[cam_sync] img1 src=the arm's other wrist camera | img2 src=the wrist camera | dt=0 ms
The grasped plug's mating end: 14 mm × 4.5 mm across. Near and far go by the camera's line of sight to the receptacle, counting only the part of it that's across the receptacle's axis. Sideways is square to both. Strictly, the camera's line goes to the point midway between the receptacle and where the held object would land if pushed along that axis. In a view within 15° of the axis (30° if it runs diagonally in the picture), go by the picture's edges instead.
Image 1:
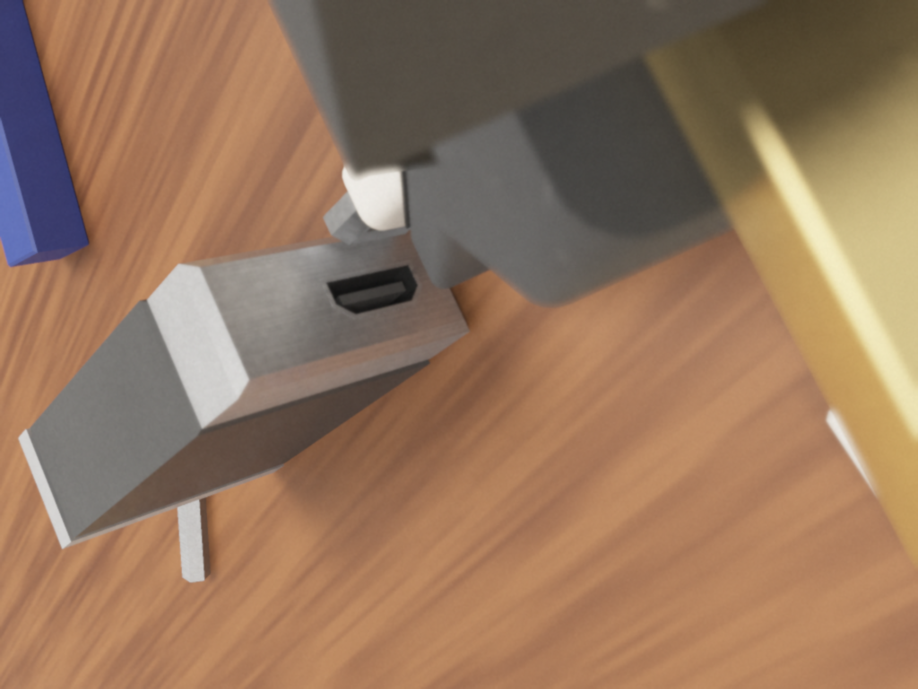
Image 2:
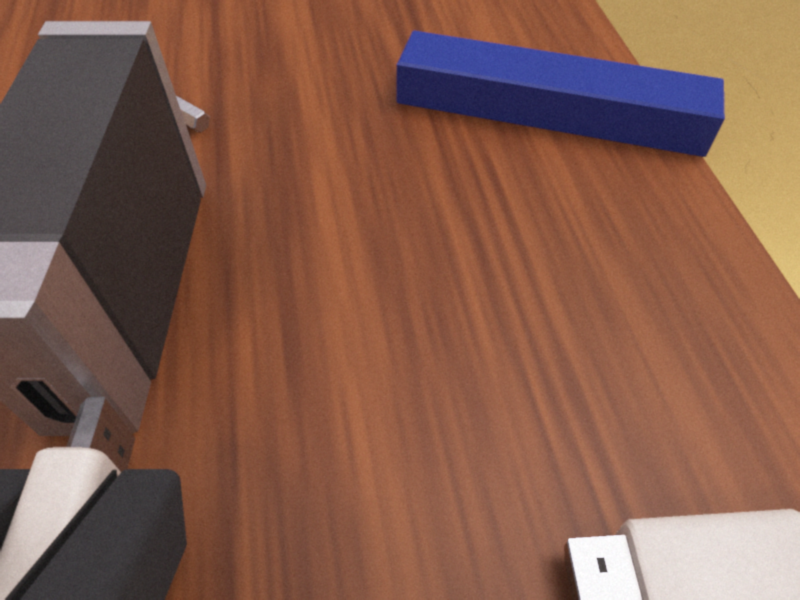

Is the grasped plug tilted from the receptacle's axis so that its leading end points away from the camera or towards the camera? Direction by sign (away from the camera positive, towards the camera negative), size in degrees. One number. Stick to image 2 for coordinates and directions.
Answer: +1

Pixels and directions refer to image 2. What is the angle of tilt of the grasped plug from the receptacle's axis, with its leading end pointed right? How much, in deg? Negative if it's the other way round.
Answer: +1
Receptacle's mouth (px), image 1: [376, 290]
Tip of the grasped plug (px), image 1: [370, 225]
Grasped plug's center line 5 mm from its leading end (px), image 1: [389, 207]
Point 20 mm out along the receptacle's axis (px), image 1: [465, 216]
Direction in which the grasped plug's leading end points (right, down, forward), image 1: [-0.56, 0.39, 0.72]
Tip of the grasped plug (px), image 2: [107, 417]
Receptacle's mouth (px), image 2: [47, 402]
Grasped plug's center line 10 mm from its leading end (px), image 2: [88, 478]
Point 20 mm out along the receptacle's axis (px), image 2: [0, 533]
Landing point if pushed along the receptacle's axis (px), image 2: [109, 410]
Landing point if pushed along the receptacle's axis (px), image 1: [365, 230]

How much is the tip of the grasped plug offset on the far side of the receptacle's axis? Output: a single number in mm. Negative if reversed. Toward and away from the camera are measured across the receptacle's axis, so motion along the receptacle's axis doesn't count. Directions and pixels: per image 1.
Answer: +6

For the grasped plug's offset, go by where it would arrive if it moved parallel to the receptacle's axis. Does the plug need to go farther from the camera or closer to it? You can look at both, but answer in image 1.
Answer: Closer to the camera, by 6 mm.
